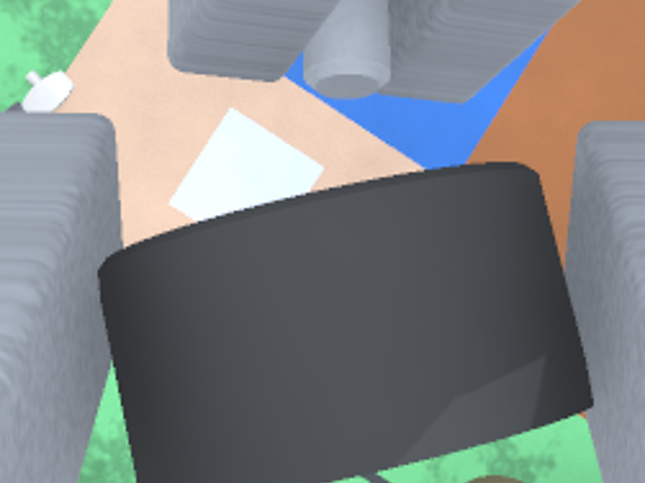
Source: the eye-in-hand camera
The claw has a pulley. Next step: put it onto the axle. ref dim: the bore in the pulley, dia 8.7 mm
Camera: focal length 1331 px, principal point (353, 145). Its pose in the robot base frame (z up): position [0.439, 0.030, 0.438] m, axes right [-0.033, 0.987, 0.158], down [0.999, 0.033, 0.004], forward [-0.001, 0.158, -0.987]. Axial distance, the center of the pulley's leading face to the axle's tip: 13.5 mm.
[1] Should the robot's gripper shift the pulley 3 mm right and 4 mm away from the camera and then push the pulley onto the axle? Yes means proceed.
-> No. Tilt the pulley's tail end 12 degrees left and 11 degrees towards the camera, pivoting on its leading end. Then make that move, and push it straight on.

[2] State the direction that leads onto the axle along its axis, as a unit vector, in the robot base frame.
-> [-0.94, 0.00, -0.35]

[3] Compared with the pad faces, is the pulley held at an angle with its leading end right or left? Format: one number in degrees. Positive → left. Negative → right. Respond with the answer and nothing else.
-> 14

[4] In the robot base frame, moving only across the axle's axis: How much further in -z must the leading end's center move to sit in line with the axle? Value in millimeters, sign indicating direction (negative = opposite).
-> 3

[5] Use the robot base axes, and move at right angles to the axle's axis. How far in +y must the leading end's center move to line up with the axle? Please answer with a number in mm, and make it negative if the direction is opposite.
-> 3

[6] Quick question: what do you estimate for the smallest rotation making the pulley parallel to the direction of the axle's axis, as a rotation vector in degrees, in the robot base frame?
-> [5, -9, -12]

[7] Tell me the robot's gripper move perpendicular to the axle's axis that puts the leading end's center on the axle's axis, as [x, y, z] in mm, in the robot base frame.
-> [1.2, 3.4, -3.2]
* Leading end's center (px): (317, 218)
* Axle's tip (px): (347, 86)
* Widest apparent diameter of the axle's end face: 64 px
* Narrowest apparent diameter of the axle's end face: 25 px
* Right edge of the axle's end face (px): (379, 86)
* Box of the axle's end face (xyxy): [315, 74, 379, 99]
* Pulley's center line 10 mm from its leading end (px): (343, 336)
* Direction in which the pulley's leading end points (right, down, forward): [-0.22, -0.96, 0.15]
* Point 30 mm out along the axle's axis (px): (356, 424)
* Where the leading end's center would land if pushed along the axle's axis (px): (314, 70)
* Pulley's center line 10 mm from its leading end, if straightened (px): (318, 336)
